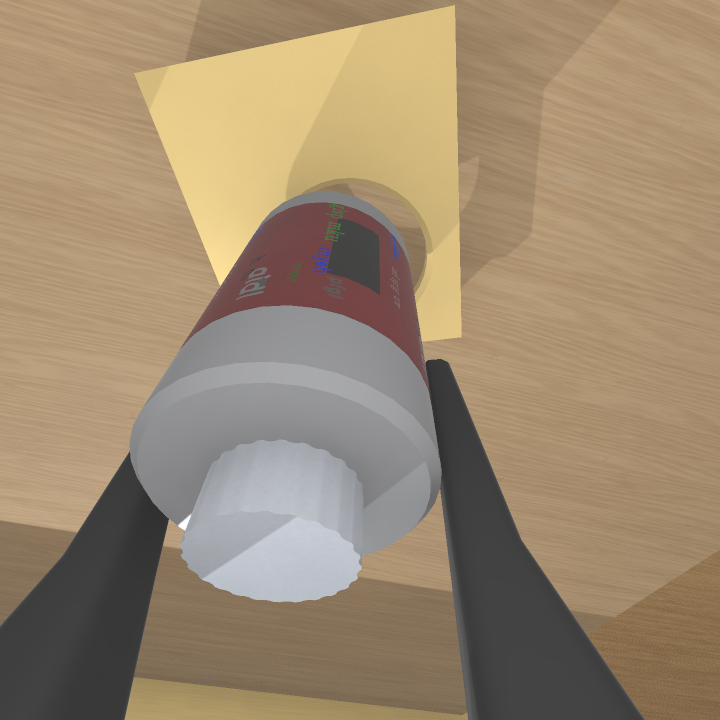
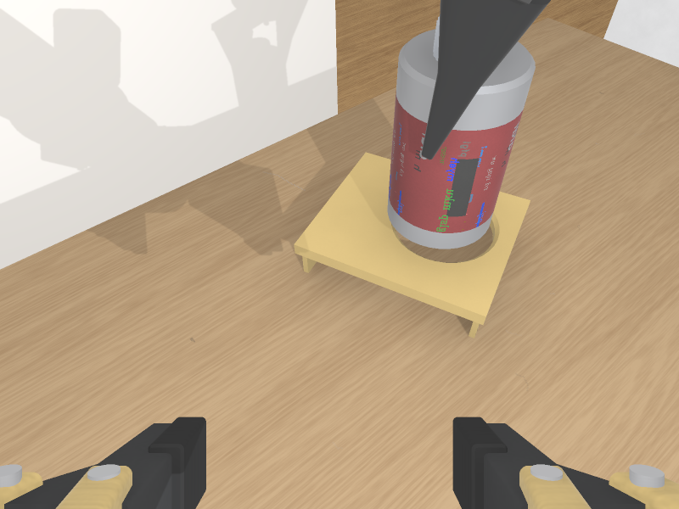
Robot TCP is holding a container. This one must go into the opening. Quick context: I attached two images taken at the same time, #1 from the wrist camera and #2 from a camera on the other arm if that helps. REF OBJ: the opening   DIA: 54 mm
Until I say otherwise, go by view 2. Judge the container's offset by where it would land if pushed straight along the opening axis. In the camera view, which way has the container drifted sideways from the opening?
To the left
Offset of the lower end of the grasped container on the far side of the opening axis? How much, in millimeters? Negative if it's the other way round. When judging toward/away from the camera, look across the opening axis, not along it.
-6
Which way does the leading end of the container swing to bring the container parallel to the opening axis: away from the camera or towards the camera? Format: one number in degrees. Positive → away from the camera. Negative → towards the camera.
0
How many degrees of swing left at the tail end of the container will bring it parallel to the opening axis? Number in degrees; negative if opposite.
0
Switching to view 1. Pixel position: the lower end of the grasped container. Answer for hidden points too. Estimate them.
(330, 271)
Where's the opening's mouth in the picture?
(351, 263)
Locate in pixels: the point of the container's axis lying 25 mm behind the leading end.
(322, 309)
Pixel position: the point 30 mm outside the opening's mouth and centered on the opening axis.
(346, 305)
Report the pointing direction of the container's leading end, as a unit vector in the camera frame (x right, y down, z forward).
[0.03, -0.60, 0.80]
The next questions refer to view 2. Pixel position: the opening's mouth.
(444, 222)
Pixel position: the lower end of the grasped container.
(438, 214)
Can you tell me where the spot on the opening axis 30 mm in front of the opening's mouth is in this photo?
(453, 179)
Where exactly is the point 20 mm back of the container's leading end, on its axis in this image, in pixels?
(443, 184)
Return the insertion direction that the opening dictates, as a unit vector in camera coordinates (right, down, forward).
[0.02, 0.67, 0.74]
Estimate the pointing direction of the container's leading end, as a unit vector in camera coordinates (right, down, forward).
[0.02, 0.67, 0.74]
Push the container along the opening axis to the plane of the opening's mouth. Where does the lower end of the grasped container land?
(435, 228)
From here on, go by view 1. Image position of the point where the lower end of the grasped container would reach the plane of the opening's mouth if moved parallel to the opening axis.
(332, 258)
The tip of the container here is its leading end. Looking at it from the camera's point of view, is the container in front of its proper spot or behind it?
front
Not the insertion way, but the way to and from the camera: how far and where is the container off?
1 mm too close to the camera
